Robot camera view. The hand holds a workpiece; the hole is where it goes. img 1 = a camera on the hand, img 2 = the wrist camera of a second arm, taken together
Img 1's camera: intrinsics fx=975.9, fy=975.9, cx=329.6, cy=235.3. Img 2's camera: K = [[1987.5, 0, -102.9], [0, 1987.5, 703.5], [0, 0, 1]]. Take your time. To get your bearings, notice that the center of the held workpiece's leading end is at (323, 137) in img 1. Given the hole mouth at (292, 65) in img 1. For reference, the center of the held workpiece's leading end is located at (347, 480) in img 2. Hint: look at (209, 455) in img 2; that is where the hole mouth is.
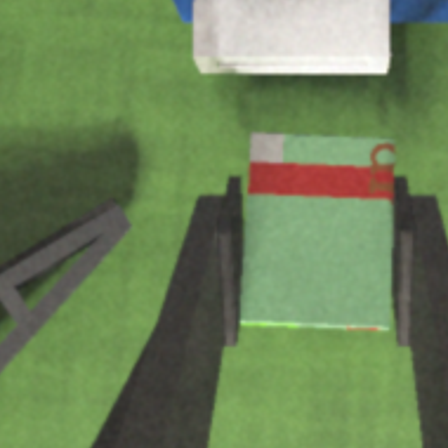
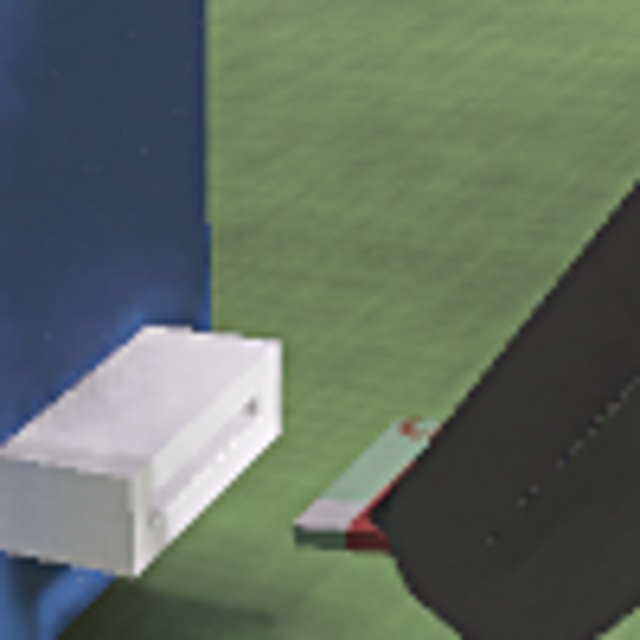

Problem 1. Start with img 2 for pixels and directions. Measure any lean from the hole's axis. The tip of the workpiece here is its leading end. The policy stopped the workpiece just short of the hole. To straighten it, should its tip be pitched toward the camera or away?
Its tip should be pitched toward the camera.

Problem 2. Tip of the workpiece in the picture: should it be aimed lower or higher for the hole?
higher

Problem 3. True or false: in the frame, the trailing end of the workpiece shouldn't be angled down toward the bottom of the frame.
False

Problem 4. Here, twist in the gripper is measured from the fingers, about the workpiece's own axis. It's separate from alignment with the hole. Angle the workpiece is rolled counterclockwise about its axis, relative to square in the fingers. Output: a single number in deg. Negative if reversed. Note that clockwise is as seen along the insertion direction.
-0.2

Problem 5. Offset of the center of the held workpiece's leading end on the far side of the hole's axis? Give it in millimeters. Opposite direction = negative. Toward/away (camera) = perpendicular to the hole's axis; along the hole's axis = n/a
+6

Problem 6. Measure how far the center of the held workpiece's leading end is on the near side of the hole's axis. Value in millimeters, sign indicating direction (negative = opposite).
-6
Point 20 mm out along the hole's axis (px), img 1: (292, 184)
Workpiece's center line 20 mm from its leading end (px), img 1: (317, 253)
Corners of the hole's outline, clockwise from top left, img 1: (217, 63), (366, 63), (366, 67), (219, 67)
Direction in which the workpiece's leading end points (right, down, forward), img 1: [0.04, -0.97, 0.23]
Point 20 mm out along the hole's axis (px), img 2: (418, 489)
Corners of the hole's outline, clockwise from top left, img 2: (150, 498), (262, 390), (262, 416), (151, 524)
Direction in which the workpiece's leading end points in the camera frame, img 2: [-0.80, -0.13, 0.58]
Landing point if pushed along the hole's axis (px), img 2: (232, 460)
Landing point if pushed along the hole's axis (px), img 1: (323, 70)

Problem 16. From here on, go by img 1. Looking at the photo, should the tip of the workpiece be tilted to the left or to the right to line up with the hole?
To the left.

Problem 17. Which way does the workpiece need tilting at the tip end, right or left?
Left
